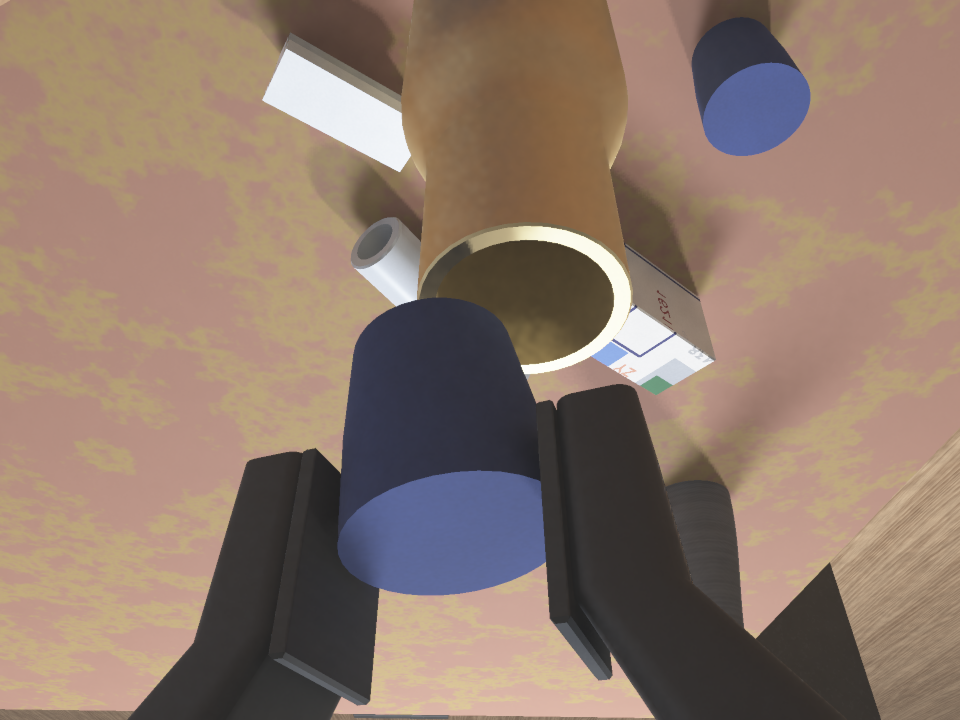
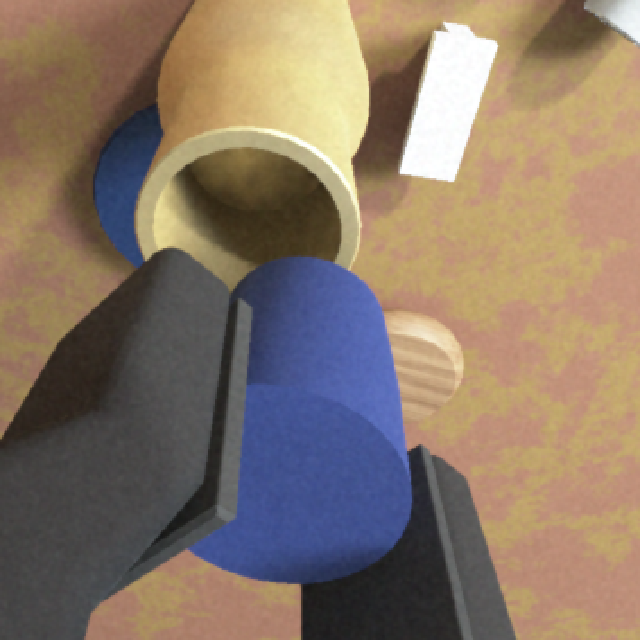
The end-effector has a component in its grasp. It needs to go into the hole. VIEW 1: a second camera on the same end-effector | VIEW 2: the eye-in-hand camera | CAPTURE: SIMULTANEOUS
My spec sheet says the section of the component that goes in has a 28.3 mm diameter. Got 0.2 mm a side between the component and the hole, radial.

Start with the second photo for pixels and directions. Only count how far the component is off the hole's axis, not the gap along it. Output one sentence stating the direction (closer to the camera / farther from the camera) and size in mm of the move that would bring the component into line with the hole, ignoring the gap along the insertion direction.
Move it 11.5 mm closer to the camera.
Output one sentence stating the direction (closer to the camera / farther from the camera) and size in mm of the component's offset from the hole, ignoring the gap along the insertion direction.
The component is 11.5 mm farther from the camera.
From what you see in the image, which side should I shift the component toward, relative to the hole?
The left
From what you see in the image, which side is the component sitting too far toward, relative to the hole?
The right
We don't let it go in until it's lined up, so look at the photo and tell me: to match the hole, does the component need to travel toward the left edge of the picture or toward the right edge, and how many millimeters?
Toward the left edge, 9.3 mm
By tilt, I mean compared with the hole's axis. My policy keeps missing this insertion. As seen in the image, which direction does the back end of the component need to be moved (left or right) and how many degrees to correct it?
Right, 6.7 degrees
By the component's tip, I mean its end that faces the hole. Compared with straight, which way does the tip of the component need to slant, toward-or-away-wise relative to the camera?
Toward the camera
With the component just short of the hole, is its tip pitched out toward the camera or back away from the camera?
Back away from the camera
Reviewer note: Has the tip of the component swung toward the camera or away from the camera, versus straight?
The tip has swung 5.5° away from the camera.
